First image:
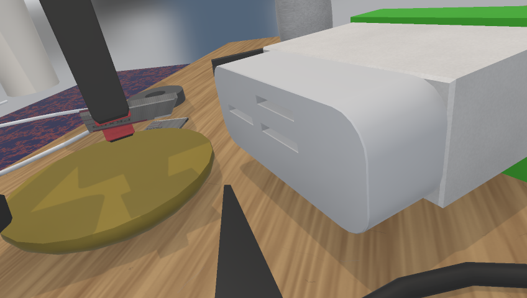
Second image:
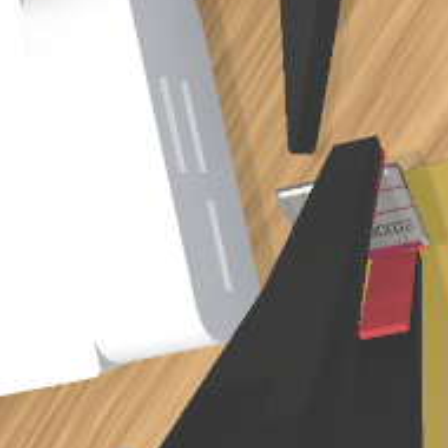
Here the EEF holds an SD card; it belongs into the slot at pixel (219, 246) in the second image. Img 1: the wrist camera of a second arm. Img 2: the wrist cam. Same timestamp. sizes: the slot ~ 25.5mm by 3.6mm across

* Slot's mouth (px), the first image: (239, 113)

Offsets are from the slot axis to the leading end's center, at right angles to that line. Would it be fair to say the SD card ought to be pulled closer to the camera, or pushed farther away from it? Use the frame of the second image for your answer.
pushed

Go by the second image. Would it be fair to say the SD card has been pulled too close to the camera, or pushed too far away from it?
pulled
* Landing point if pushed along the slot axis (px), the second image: (197, 251)
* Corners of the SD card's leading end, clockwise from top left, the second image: (275, 189), (314, 265), (312, 270), (273, 194)
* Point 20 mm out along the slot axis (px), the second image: (288, 231)
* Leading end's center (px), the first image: (173, 104)

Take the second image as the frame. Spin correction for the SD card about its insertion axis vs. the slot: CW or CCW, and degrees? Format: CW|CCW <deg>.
CW 31

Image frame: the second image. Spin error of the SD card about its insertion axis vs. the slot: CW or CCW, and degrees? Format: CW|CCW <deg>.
CCW 31
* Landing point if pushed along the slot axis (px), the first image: (233, 86)
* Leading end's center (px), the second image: (294, 230)
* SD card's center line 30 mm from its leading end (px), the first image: (90, 121)
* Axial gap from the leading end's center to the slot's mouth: 26 mm
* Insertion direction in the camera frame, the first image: [0.87, -0.35, 0.36]

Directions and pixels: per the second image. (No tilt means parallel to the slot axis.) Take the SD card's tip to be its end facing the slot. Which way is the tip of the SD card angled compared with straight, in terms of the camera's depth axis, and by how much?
Away from the camera, 6°

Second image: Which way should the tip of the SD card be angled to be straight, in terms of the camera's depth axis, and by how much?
Toward the camera, 6°
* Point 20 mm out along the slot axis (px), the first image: (197, 128)
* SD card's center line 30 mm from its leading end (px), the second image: (406, 207)
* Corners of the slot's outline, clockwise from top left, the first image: (227, 103), (251, 117), (253, 125), (229, 110)

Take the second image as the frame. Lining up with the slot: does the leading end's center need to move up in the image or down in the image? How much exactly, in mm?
0 mm

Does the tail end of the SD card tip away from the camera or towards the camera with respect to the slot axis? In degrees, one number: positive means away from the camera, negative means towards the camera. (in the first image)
-2
